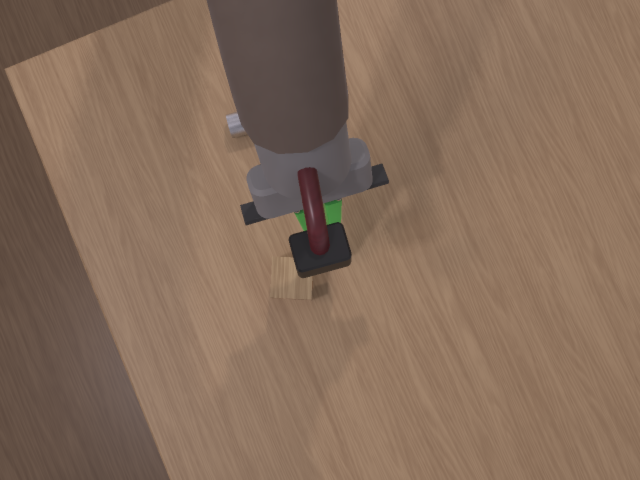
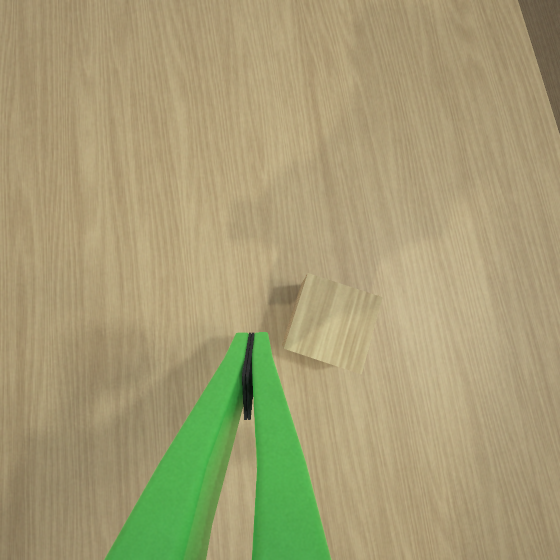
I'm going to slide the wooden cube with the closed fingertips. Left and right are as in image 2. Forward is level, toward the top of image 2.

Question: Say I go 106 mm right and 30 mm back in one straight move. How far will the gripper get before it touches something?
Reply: All the way
